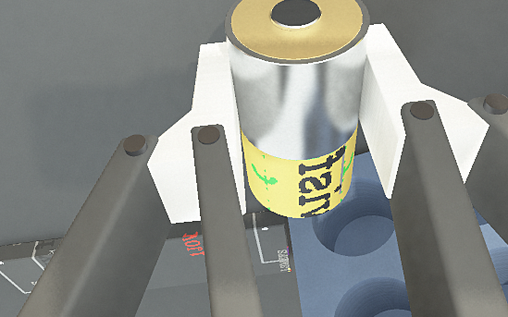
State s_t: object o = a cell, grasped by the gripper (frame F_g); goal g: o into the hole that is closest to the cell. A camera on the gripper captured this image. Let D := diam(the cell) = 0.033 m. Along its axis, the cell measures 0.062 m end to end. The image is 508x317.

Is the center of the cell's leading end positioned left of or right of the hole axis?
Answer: left
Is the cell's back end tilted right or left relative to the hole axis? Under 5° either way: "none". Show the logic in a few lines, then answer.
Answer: Leading end at [298, 172]
50 mm back along its center line: [296, 53]
If it were straight, that would be at [235, 67]
The difference has a component of 59.8 px right
At about 4.06 px/mm, that's 59.8 / 4.06 = 14.7 mm
Its back end leans asin(14.7 / 50) = 17° that way, so its leading end points left
Answer: right
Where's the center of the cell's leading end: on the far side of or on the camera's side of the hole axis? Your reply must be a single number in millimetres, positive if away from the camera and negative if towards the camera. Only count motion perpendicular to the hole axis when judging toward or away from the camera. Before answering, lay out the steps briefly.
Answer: Leading end at [298, 172], hole at [353, 214]
Gap along the axis ≈ 43.6 mm
Pushed straight in, it lands at [334, 232]
Its miss has a component of 7.4 px towards the camera
Scale that way ≈ 2.38 px/mm
Offset = 7.4 / 2.38 = 3.1 mm
Answer: -3.1
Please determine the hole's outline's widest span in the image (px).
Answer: 87 px
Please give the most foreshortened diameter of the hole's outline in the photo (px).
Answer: 78 px
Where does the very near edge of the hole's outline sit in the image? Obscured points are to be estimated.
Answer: [374, 250]
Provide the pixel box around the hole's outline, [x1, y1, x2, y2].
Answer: [311, 176, 397, 256]
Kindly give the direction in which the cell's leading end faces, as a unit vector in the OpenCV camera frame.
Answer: [0.09, 0.70, 0.71]
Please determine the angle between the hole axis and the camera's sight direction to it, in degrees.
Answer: 30°
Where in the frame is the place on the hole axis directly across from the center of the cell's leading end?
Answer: [321, 151]
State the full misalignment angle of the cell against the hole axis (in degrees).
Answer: 18°
